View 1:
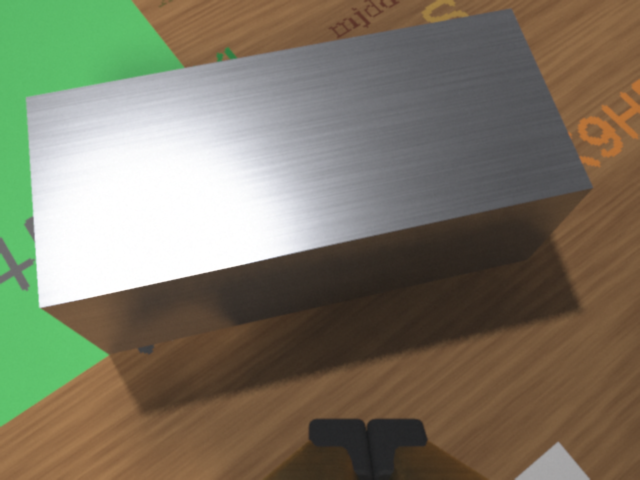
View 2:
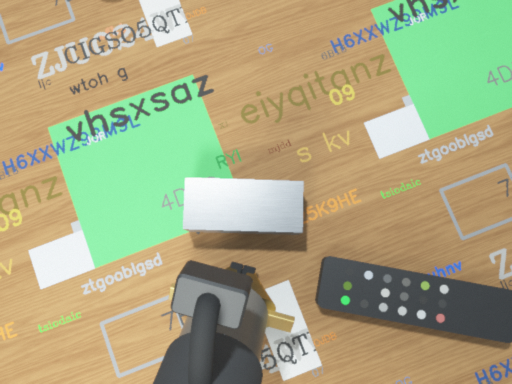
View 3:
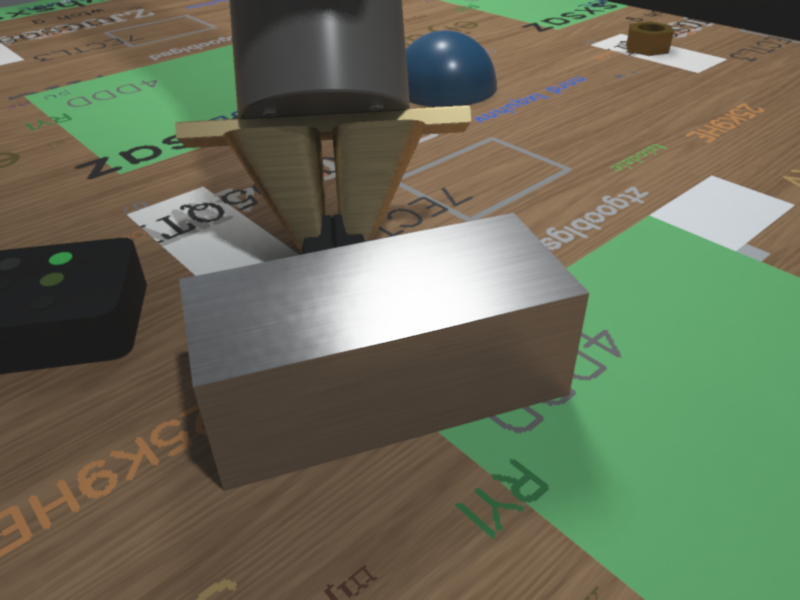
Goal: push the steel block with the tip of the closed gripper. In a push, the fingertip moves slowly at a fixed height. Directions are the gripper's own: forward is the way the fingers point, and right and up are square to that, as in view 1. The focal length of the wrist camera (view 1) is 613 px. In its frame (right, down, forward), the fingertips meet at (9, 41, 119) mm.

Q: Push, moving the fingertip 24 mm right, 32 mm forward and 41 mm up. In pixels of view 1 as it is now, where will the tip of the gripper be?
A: (466, 206)

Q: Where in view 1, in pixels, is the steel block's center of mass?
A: (303, 187)

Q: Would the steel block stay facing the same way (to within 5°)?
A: No.
